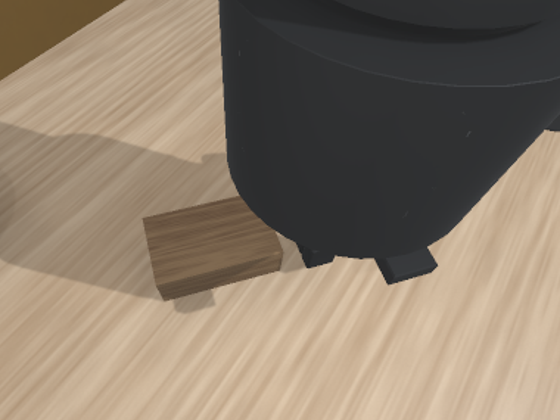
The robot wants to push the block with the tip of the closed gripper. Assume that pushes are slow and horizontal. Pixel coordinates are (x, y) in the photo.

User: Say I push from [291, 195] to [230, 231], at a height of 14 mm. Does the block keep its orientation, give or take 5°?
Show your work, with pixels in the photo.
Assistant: In the photo, it goes mostly left.
The center of mass is at [212, 244].
The push's line passes through the center of mass.
Pushing left, through the center of mass, slides it with almost no turn.
Answer: Yes
